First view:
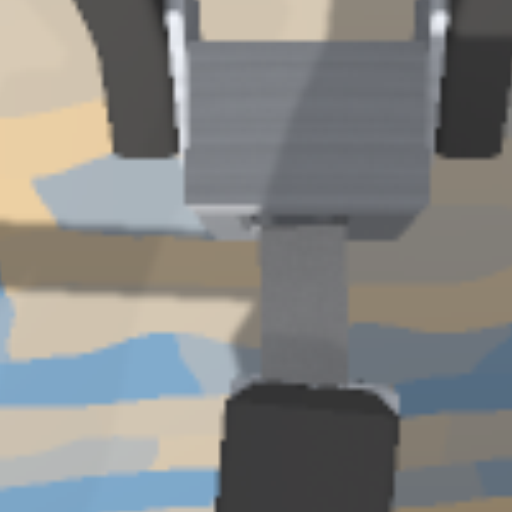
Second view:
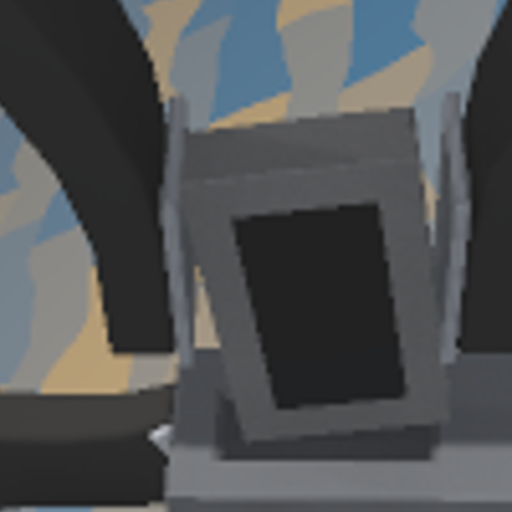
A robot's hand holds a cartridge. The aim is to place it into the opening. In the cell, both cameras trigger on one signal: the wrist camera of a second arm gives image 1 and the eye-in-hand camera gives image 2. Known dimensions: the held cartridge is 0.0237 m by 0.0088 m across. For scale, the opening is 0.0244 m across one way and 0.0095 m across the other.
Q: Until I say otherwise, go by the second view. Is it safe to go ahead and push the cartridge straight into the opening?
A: Not yet. Tilt the cartridge's back end 8° right, pivoting on its leading end. Shift the cartridge 2.2 mm left and 1.2 mm closer to the camera. Then slide it straight in.
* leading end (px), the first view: (305, 246)
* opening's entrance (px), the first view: (294, 225)
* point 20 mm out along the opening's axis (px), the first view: (294, 410)
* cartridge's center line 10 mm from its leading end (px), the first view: (307, 336)
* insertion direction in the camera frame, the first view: [0.00, -1.00, -0.01]
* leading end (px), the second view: (346, 405)
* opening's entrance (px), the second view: (327, 424)
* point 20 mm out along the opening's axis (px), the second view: (327, 302)
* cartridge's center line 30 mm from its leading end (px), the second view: (309, 209)
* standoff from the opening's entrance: 2.1 mm
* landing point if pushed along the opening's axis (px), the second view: (346, 417)
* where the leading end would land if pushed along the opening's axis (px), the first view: (305, 227)
